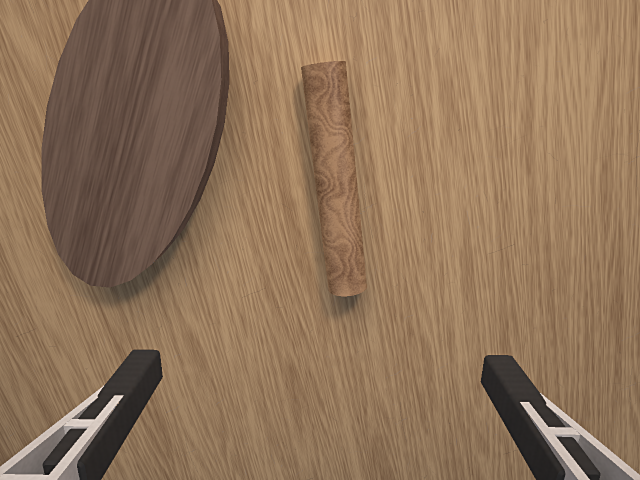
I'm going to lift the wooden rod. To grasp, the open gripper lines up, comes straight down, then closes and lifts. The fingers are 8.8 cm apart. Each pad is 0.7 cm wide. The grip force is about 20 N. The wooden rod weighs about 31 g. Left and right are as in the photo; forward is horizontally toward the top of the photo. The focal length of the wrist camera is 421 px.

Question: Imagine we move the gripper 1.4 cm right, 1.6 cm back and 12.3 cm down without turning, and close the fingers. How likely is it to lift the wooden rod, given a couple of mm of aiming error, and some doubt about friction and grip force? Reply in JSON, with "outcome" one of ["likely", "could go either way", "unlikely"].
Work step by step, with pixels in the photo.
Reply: Open fingertips: (269, 261) and (425, 263)
Their height above the table: 1.9 cm
Way in: clear.
The fingers overlap it by 0.4 cm from their tips.
They meet a corner or a slope.
That's too steep for friction to hold.
Answer: {"outcome": "unlikely"}
